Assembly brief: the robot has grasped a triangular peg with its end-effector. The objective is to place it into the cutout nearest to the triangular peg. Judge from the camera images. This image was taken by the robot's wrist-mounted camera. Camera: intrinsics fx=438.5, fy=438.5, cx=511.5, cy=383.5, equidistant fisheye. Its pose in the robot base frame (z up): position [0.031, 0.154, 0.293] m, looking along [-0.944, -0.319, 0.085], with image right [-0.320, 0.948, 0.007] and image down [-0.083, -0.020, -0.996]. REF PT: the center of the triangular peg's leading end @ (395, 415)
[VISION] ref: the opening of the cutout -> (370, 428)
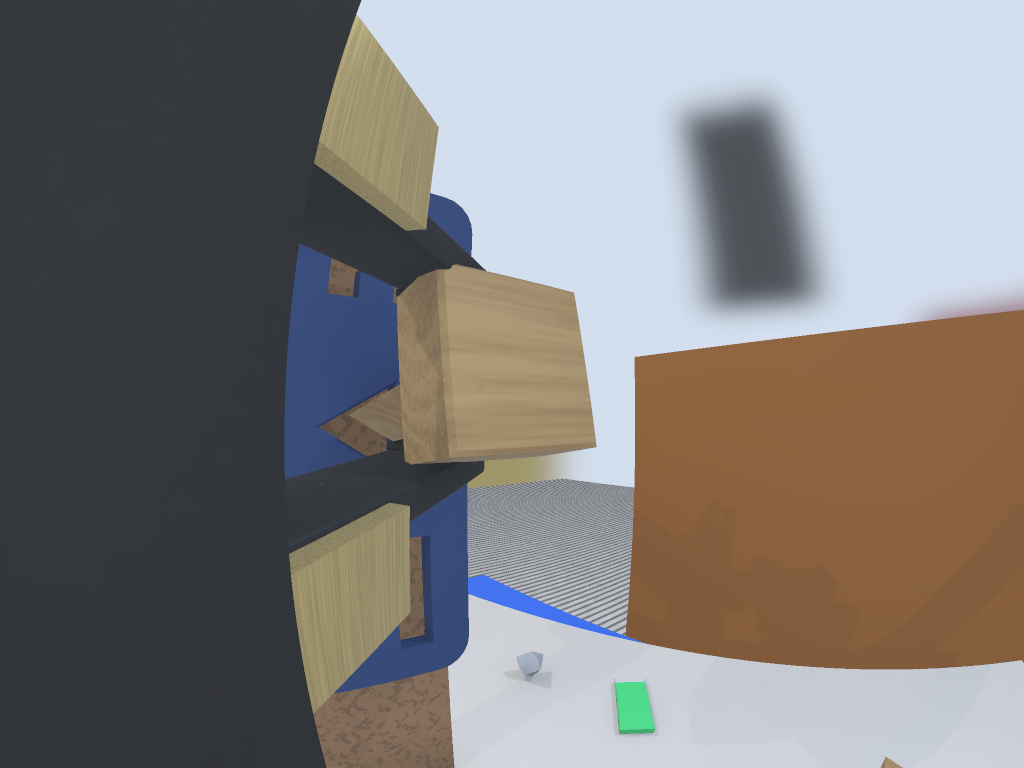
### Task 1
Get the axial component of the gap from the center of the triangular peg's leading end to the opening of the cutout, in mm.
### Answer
4.1 mm
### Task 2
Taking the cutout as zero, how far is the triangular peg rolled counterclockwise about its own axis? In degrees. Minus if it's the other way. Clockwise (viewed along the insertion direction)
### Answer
0.9
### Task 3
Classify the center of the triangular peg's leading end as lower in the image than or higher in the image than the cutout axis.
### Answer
Higher
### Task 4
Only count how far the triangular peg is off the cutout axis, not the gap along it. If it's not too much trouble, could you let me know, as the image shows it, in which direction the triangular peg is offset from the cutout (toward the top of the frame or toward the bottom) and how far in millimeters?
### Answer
Toward the top of the frame, 4.1 mm
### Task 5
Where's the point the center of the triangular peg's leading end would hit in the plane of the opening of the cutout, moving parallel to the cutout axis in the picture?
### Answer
(390, 415)
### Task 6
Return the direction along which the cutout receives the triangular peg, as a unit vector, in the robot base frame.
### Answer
[-0.56, -0.83, 0.00]
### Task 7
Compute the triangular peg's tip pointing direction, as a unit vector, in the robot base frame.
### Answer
[-0.55, -0.82, -0.16]
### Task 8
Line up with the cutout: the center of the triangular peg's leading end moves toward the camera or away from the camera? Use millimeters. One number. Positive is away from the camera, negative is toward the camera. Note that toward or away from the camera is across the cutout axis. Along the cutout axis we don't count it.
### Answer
-6.4
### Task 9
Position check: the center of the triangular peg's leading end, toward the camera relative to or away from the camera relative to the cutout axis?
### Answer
Away
